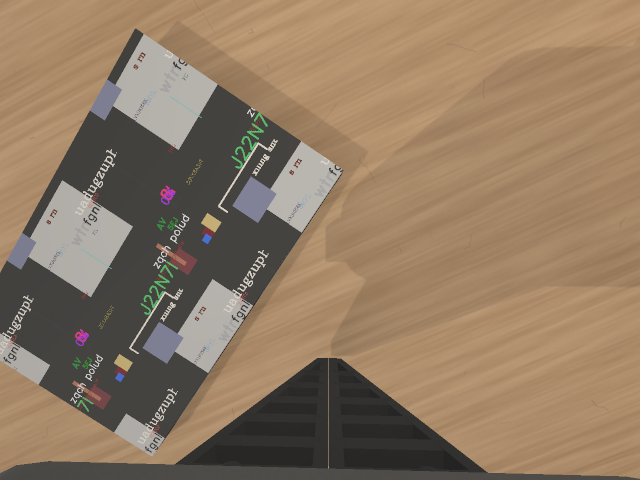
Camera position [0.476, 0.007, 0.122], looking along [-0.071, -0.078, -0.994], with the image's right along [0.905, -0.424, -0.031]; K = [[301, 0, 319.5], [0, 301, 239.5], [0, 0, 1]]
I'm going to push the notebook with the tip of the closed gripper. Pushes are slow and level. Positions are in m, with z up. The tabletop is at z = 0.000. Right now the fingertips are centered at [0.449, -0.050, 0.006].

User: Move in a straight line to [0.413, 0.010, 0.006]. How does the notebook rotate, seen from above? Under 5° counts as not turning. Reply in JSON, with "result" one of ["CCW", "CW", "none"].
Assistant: {"result": "none"}
